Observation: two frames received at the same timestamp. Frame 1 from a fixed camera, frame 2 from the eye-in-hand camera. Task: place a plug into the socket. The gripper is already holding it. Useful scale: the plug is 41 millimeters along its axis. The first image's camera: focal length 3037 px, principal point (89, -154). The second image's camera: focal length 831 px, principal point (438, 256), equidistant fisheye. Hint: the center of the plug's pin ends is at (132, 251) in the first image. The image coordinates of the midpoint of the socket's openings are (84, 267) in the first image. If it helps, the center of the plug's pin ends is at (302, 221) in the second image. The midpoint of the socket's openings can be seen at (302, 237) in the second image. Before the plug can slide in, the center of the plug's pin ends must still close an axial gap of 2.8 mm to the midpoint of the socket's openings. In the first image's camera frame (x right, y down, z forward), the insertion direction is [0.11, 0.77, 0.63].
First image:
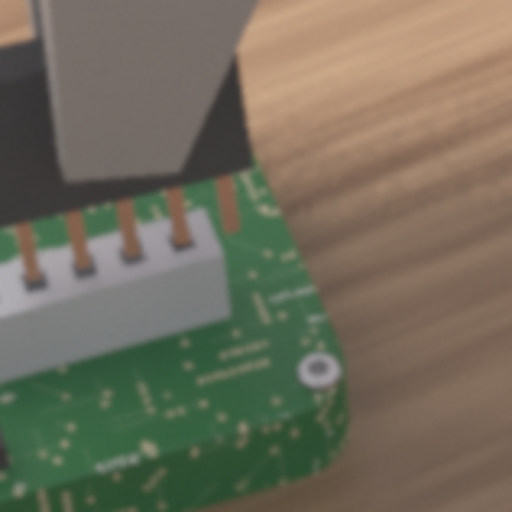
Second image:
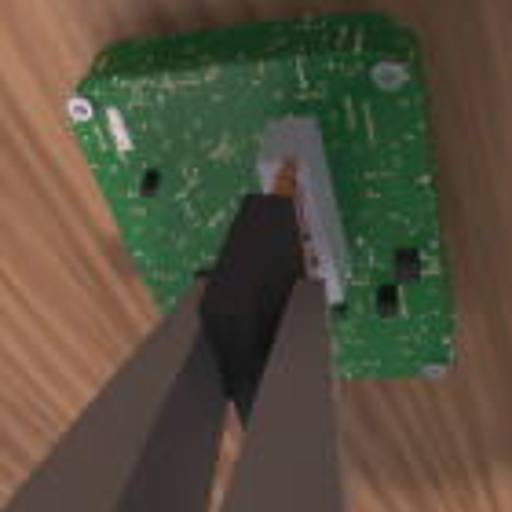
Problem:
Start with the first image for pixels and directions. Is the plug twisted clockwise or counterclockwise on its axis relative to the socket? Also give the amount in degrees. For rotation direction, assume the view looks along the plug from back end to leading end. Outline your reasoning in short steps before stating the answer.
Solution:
Across its leading end, its midline runs from (25, 276) to (238, 226)
Matched to the socket, that would run from (27, 281) to (236, 221)
So it's rolled about 4° clockwise
Final answer: 4° clockwise
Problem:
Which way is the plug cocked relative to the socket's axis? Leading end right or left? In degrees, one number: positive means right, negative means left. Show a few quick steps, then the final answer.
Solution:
Leading end at (132, 251)
10 mm back along its center line: (123, 201)
If it were straight, that would be at (125, 206)
The difference has a component of 1.8 px left
At about 6.46 px/mm, that's 1.8 / 6.46 = 0.3 mm
Its back end leans asin(0.3 / 10) = 2° that way, so its leading end points right
Final answer: 2
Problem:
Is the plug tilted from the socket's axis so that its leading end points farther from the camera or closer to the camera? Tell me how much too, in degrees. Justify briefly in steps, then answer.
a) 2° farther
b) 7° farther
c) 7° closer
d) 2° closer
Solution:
If it were straight, the plug would be seen about 43° from end-on
It's seen about 50° from end-on
Its back end leans 50 - 43 = 7° farther from the camera, so its leading end points closer to the camera
Final answer: c
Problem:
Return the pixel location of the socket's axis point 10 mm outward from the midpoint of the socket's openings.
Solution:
(77, 223)
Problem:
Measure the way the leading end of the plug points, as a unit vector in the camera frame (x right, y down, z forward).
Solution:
[0.15, 0.83, 0.54]
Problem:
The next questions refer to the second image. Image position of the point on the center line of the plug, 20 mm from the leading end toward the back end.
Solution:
(277, 294)
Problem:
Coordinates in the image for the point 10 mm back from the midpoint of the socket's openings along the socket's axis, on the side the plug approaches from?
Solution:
(296, 272)
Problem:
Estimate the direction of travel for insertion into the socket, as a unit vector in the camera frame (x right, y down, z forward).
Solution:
[0.01, -0.72, 0.69]
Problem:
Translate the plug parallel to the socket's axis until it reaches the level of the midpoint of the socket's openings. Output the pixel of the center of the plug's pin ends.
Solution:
(304, 211)
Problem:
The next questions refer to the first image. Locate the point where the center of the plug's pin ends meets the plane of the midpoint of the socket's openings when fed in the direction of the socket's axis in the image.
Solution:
(134, 263)
